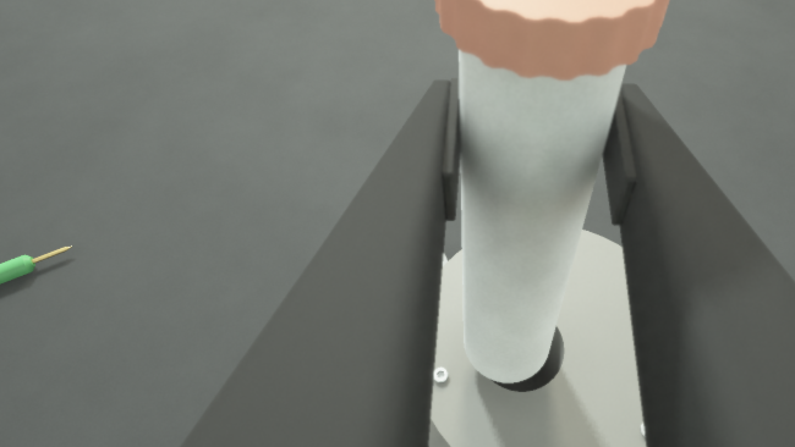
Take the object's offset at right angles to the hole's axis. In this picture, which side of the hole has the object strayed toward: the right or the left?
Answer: It has strayed toward the left.
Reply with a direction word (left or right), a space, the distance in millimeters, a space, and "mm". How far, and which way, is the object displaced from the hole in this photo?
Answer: left 4.4 mm
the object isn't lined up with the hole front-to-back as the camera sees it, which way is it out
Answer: forward, toward the camera
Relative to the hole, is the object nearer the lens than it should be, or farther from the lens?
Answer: Nearer
